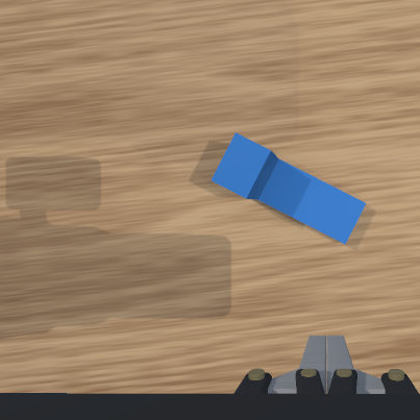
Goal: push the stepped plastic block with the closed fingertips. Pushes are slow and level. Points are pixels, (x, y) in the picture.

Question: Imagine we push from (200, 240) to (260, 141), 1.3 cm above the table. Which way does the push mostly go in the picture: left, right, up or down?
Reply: up

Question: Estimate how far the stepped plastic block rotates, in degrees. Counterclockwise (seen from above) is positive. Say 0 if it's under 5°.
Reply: -57
